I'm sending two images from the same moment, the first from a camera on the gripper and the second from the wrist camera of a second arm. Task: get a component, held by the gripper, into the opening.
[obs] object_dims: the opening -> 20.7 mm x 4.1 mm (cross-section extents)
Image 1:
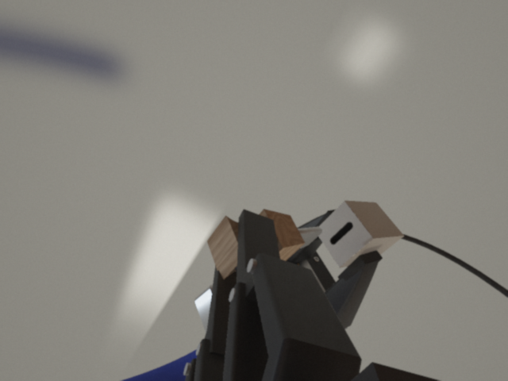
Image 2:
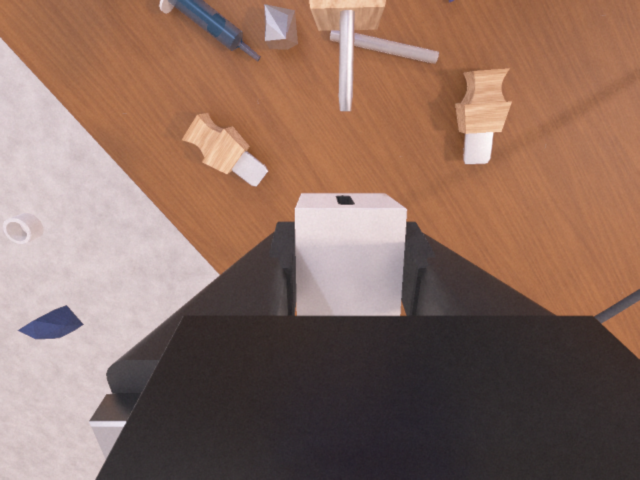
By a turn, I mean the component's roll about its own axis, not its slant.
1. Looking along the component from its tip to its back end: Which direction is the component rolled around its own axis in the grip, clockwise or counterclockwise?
Counterclockwise
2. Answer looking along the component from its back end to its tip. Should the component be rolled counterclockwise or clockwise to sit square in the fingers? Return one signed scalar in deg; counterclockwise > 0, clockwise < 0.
13
